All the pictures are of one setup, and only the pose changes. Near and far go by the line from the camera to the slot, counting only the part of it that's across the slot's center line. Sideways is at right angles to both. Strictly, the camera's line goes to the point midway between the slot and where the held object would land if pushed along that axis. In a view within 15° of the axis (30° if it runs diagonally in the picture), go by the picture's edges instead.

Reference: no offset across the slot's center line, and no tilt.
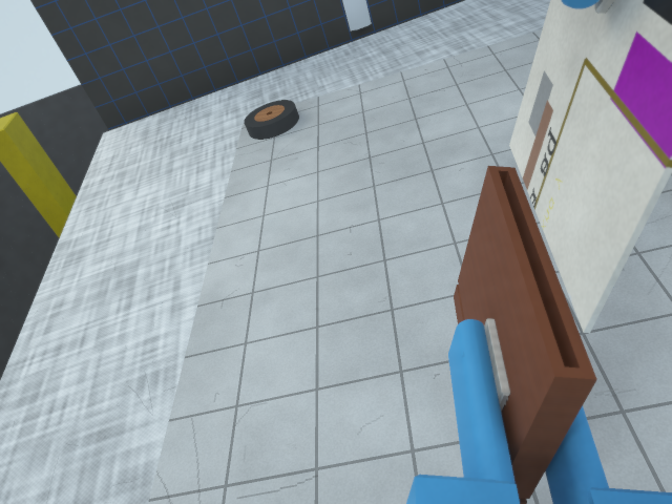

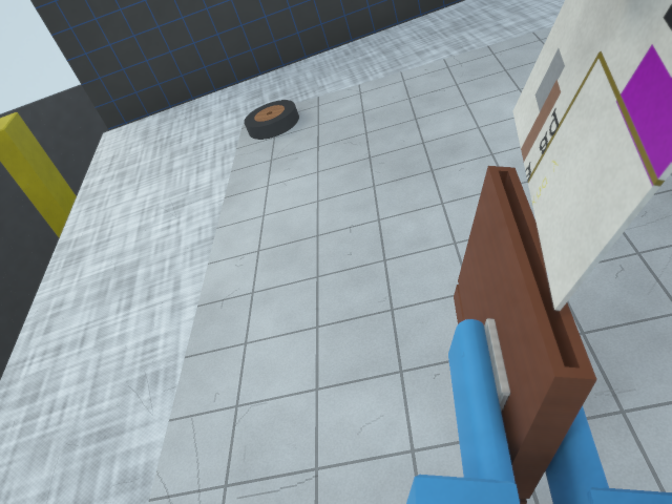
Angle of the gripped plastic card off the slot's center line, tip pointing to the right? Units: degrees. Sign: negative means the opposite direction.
-9.4

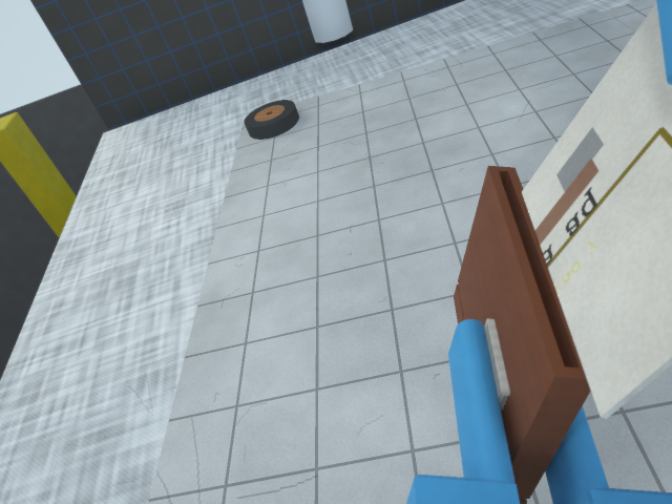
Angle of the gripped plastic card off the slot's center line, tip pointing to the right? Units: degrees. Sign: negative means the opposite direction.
-15.8

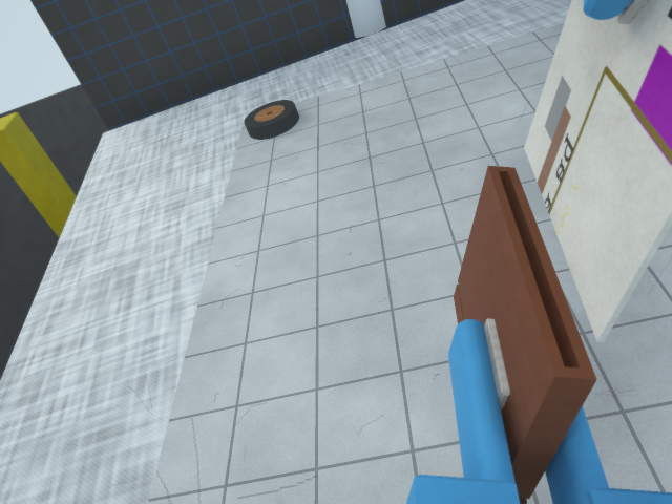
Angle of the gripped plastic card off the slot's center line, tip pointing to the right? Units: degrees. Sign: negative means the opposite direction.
-1.0
